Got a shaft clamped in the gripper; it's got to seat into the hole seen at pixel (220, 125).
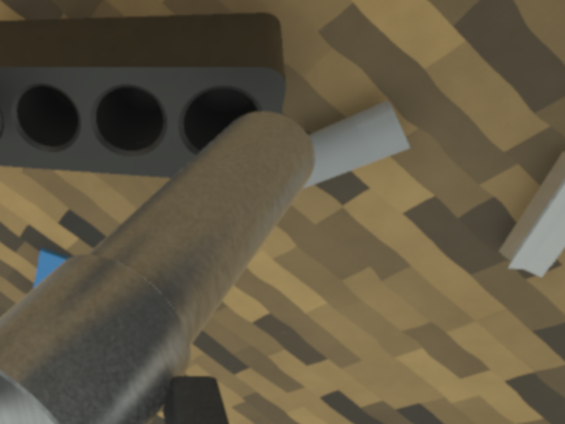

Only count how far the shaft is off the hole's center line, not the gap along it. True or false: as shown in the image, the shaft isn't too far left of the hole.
True
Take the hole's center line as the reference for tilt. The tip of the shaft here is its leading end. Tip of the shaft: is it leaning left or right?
Right.
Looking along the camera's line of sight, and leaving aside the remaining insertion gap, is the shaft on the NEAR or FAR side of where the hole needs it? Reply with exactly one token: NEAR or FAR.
NEAR
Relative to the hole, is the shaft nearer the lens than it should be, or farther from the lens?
Nearer
